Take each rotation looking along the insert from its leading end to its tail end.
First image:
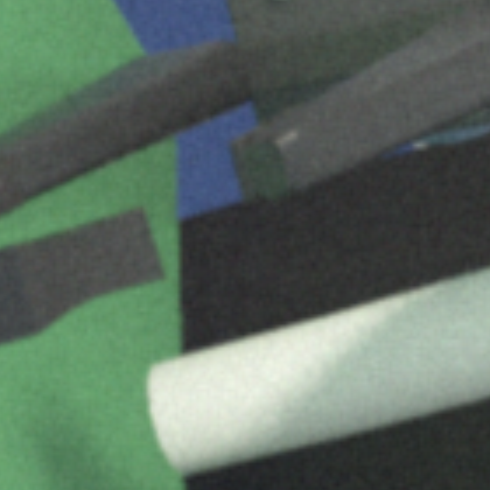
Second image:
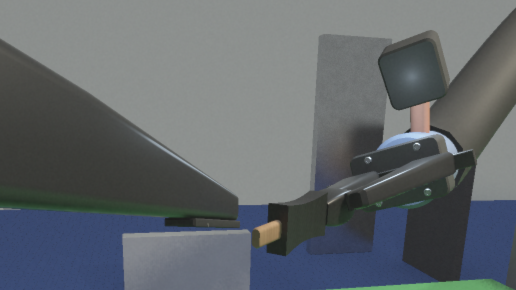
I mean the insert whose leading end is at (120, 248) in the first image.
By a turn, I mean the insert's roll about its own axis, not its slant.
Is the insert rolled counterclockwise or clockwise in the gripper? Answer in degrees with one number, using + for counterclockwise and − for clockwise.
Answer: -19
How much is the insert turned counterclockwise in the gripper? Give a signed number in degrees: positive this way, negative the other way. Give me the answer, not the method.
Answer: -19
